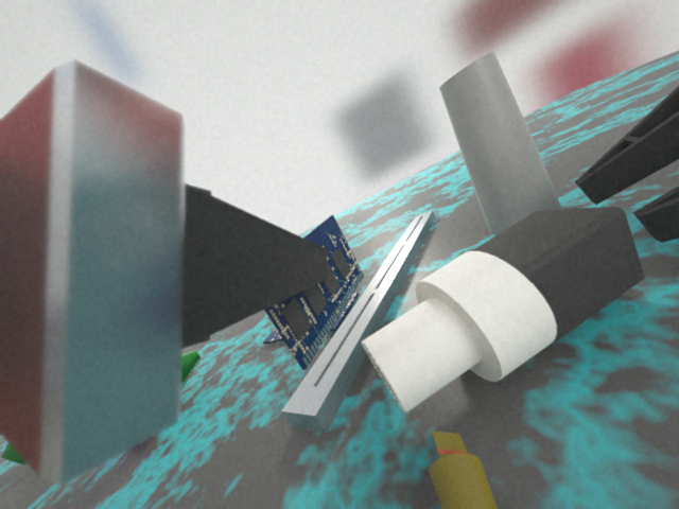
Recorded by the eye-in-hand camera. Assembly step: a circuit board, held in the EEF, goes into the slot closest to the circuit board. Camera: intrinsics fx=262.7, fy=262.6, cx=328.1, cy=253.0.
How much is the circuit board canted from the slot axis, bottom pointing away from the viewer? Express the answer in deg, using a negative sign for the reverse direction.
3
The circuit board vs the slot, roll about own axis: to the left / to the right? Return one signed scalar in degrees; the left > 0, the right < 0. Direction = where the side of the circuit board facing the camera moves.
-2
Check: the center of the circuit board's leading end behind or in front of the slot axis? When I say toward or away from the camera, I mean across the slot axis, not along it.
in front
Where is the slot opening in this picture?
(349, 330)
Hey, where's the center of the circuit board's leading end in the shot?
(340, 313)
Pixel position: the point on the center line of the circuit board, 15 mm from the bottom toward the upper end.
(325, 286)
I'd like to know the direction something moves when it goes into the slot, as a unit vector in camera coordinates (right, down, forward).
[0.48, 0.86, 0.18]
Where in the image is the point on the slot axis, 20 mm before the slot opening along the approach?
(330, 295)
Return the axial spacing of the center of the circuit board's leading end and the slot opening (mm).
11.6 mm
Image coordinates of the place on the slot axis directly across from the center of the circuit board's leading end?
(338, 310)
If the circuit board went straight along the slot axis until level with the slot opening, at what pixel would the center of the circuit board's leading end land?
(351, 333)
